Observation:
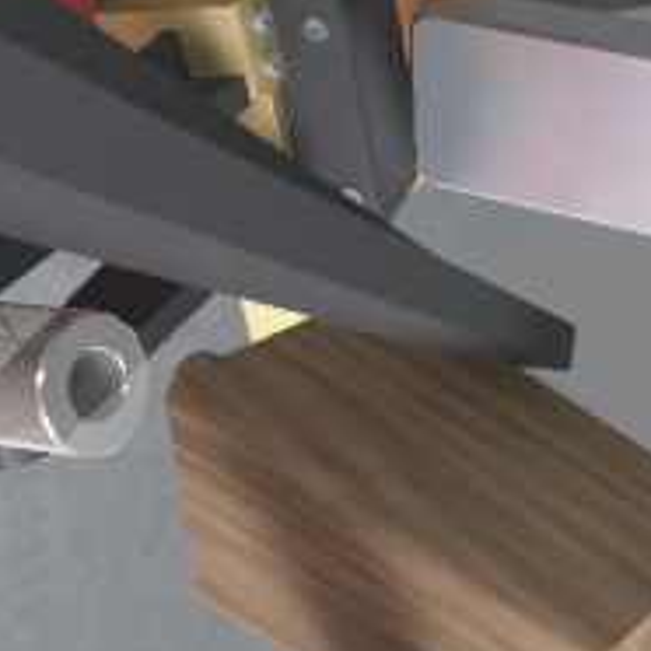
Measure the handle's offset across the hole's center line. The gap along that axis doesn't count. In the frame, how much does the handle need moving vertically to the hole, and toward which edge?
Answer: 2.2 mm, toward the bottom edge
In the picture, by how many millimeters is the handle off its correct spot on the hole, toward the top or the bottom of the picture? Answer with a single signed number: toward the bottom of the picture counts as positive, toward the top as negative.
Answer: -2.2 mm
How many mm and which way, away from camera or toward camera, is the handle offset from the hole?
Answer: 3.2 mm away from the camera.
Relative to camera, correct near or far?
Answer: Near
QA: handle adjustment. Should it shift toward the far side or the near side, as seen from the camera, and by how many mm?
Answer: Near side, 3.2 mm
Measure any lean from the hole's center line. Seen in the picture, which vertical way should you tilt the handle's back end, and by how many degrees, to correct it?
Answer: Up, 19°
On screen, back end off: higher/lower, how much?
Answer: Lower, 19°
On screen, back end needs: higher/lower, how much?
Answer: Higher, 19°
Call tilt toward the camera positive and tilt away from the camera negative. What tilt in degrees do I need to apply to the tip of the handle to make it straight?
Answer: +9°
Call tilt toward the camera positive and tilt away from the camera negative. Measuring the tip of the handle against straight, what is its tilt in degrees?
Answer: -9°
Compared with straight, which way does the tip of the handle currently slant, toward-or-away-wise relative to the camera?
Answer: Away from the camera
